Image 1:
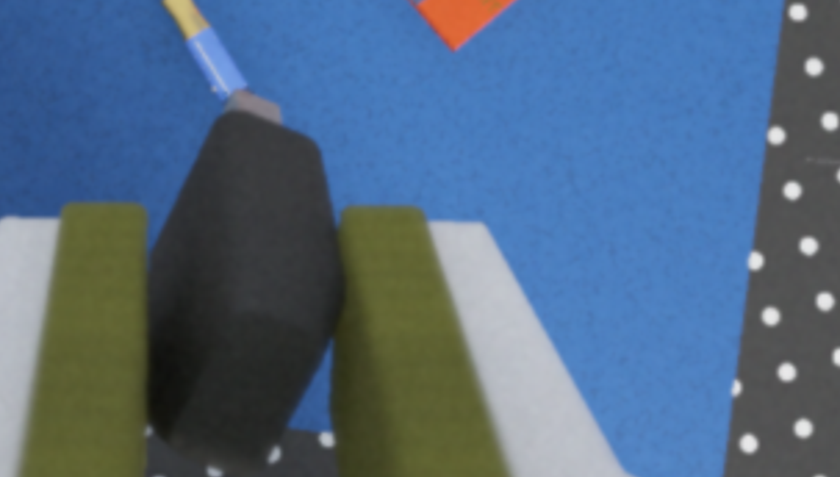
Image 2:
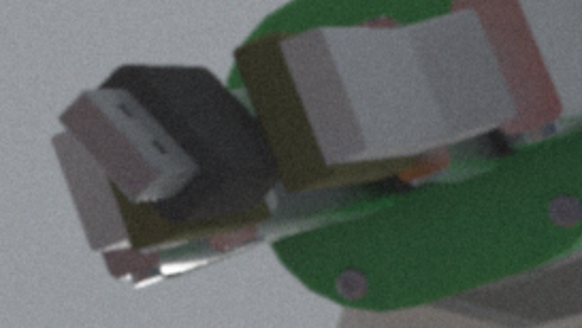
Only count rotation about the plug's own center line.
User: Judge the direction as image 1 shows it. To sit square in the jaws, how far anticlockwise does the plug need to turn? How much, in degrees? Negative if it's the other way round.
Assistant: 23
